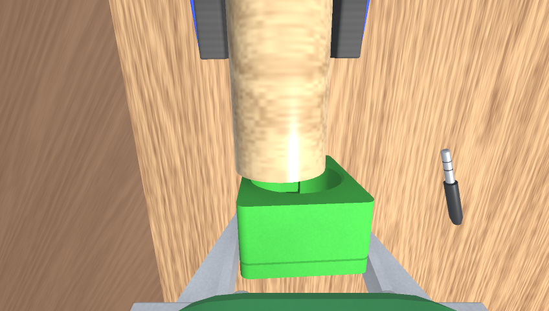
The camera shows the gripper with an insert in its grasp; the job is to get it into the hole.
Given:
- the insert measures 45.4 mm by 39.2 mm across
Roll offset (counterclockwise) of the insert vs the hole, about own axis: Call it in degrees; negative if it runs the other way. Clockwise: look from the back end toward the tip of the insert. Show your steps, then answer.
Across its tip, its midline runs from [235, 169] to [321, 163]
Matched to the hole, that would run from [236, 167] to [323, 165]
So it's rolled about 7° counterclockwise
=> 7
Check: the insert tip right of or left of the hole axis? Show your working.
Tip at [280, 166], hole at [295, 173]
Gap along the axis ≈ 2.8 mm
Pushed straight in, it lands at [280, 172]
Its miss has a component of 15.0 px left
Scale that way ≈ 2.26 px/mm
Offset = 15.0 / 2.26 = 6.6 mm
=> left
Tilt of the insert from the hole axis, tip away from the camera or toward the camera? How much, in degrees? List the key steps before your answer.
If it were straight, the insert would be seen about 72° from end-on
It's seen about 72° from end-on
Its back end leans 72 - 72 = 0°
=> 0°
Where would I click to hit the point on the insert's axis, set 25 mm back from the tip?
[279, 108]
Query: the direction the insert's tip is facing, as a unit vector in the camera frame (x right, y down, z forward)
[0.01, 0.96, 0.27]
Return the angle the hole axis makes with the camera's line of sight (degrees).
70°
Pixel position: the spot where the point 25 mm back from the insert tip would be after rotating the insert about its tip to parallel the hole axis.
[279, 108]
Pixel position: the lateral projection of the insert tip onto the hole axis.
[295, 167]
